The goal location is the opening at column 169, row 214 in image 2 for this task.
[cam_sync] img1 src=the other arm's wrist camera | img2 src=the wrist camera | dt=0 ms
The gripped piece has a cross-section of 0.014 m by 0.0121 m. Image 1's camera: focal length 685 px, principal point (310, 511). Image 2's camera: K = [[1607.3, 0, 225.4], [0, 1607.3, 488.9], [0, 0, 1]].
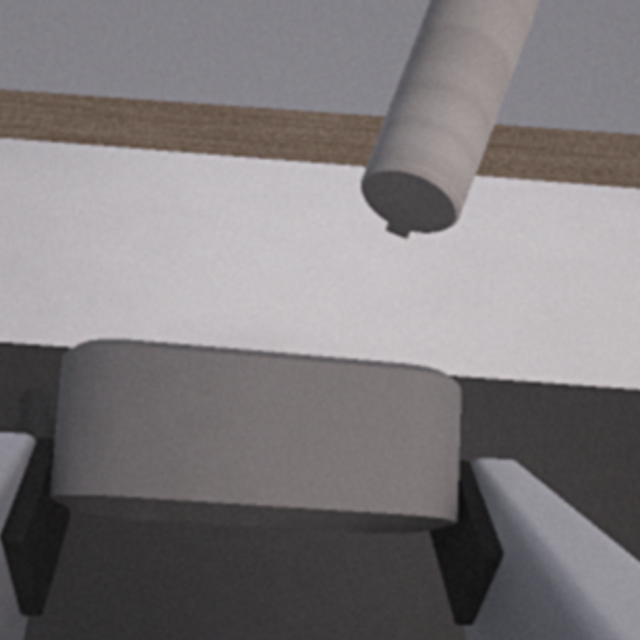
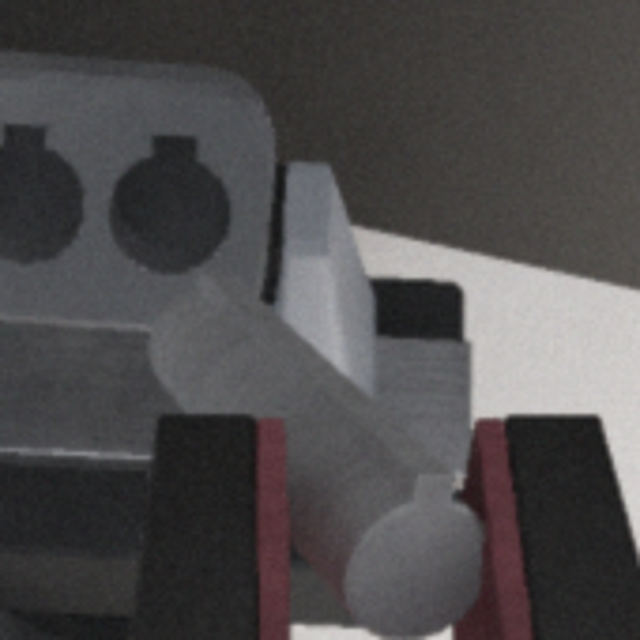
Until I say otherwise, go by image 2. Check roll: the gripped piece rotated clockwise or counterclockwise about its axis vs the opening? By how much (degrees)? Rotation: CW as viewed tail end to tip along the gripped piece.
2° clockwise
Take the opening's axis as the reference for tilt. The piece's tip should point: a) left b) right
b
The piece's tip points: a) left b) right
a
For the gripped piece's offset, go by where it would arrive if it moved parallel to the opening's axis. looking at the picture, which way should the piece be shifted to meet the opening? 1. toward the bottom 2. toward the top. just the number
2
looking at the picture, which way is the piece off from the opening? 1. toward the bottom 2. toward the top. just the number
1
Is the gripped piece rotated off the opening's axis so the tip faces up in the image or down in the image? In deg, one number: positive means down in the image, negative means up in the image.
-3
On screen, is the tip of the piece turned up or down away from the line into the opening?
up
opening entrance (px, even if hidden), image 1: (349, 393)
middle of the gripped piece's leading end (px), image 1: (408, 204)
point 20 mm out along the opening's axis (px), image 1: (357, 238)
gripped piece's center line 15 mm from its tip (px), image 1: (451, 88)
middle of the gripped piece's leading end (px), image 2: (203, 341)
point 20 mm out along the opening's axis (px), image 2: (167, 255)
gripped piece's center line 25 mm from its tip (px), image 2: (285, 429)
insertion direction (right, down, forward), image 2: [-0.02, -0.37, 0.93]
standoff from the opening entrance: 20 mm
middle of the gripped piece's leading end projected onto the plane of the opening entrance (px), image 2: (202, 292)
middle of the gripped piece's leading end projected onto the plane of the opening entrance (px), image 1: (401, 375)
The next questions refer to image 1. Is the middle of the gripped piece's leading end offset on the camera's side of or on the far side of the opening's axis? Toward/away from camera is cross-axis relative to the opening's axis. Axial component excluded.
camera's side
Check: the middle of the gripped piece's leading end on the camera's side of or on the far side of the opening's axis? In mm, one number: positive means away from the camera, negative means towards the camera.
-8
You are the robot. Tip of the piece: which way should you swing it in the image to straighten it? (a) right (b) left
a
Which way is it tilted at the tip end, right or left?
left
